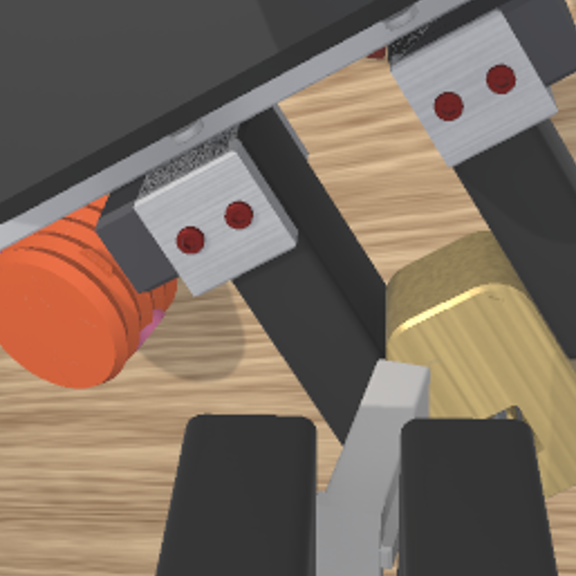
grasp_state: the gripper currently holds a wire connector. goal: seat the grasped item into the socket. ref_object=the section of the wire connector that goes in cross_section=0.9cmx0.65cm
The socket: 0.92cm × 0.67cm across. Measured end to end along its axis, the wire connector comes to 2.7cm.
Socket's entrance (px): (511, 436)
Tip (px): (403, 393)
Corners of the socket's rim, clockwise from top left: (476, 422), (516, 403), (545, 449), (505, 467)
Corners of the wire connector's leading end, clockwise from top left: (377, 357), (430, 365), (428, 429), (376, 421)
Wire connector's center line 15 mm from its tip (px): (374, 473)
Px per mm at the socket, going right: 6.7
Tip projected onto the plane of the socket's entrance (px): (399, 263)
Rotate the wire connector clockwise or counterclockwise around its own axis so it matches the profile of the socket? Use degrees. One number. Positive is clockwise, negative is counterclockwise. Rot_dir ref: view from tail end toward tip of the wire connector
-31
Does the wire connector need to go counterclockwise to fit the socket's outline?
Yes
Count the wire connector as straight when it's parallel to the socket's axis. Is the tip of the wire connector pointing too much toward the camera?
No
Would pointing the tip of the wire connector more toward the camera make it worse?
No
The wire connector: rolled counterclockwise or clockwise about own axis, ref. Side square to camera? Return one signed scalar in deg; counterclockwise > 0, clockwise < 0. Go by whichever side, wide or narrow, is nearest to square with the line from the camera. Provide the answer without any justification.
15
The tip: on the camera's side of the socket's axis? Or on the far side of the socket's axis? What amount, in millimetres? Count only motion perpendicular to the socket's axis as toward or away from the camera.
30.7 mm to the camera's side
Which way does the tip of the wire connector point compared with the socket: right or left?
Right
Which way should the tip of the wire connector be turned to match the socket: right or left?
Left
